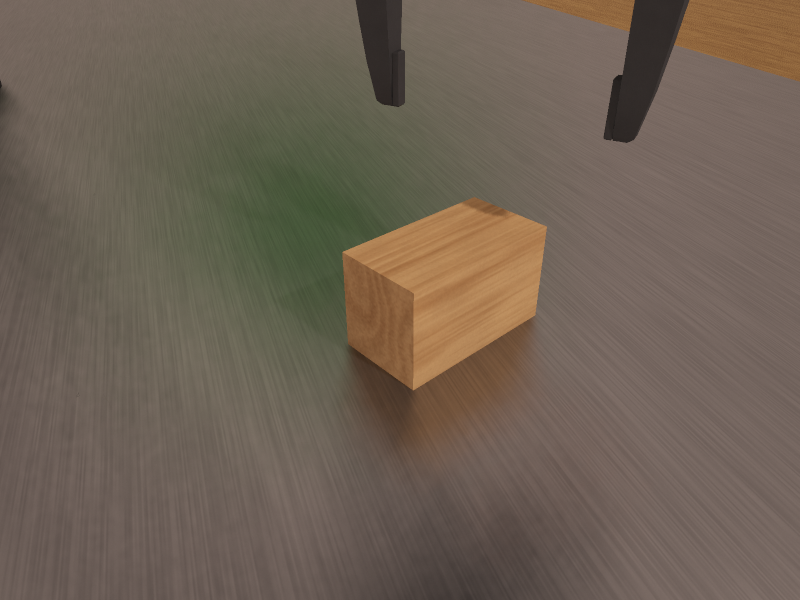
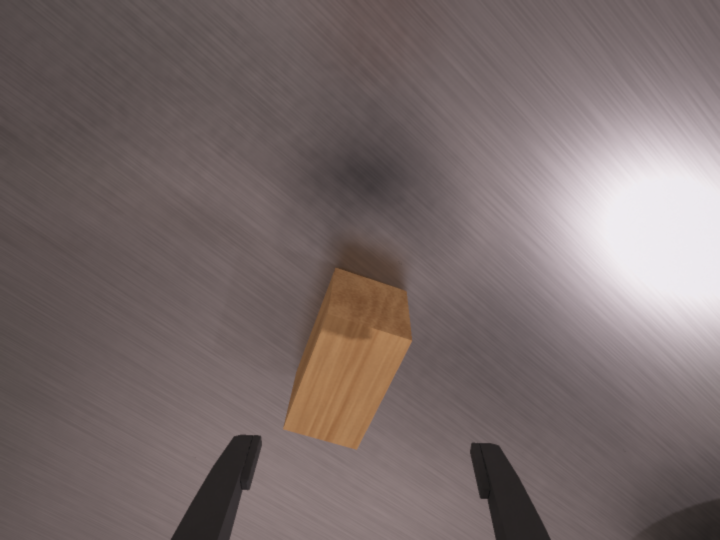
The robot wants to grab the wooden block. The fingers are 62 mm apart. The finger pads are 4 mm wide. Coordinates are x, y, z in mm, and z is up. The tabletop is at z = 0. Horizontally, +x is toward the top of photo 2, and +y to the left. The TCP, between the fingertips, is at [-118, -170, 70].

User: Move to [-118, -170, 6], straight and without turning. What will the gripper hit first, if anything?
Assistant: Nothing

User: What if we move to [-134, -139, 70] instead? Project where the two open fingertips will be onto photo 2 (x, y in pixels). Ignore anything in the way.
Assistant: [170, 473] and [366, 480]
